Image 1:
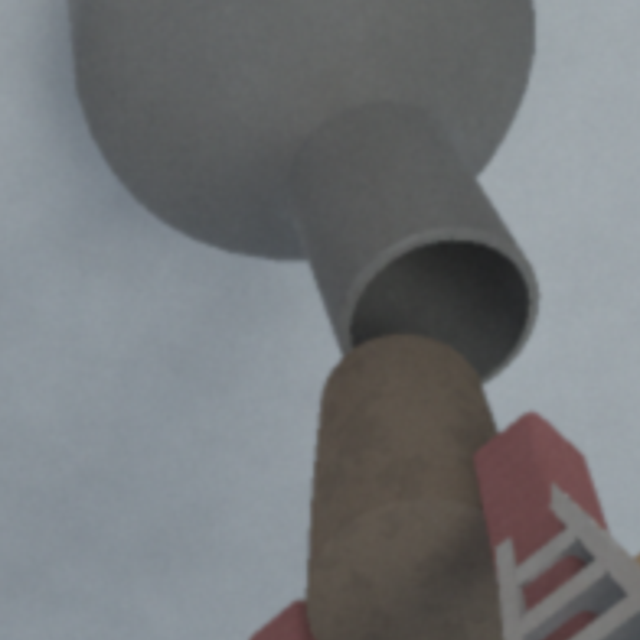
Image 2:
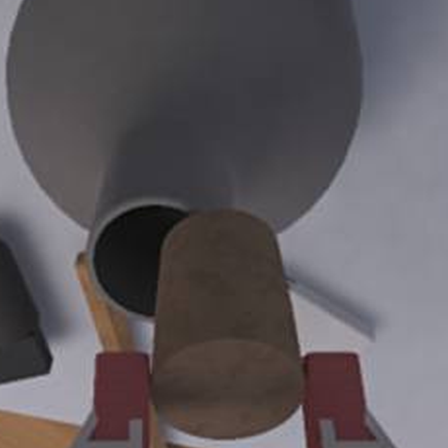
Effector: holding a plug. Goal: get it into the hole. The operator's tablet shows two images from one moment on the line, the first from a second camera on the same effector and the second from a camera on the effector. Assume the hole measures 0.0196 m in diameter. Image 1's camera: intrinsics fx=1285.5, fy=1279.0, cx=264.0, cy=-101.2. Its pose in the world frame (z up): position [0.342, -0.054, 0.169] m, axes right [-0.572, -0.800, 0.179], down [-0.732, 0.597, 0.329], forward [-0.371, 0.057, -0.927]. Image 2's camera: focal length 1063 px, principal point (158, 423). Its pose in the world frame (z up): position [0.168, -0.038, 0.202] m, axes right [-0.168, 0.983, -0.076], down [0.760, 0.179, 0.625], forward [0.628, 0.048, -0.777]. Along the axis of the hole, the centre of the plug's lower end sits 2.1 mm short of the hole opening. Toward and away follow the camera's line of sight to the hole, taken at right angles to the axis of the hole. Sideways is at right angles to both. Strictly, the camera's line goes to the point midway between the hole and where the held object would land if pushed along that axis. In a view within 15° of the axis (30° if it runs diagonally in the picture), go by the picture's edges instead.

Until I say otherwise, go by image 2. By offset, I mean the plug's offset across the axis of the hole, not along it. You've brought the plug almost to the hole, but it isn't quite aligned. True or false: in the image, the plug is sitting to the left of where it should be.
False

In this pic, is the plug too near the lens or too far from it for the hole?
Too near

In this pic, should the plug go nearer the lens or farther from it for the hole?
Farther

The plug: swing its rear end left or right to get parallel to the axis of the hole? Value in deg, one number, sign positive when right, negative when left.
-5.2

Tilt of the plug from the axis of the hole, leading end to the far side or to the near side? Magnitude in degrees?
near side, 12.2 degrees
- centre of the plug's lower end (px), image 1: (402, 407)
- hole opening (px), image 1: (440, 319)
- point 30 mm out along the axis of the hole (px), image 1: (552, 548)
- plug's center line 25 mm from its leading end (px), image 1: (424, 588)
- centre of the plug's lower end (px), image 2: (220, 254)
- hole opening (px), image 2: (157, 263)
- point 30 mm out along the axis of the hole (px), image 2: (139, 382)
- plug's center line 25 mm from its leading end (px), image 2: (227, 384)
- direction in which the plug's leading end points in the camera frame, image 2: [0.00, -0.78, 0.62]
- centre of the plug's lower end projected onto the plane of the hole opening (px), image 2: (220, 247)
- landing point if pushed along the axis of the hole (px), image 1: (397, 393)

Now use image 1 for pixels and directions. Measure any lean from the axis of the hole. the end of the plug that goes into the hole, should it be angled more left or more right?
left

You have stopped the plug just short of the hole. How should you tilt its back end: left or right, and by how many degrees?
Right, 8.9°
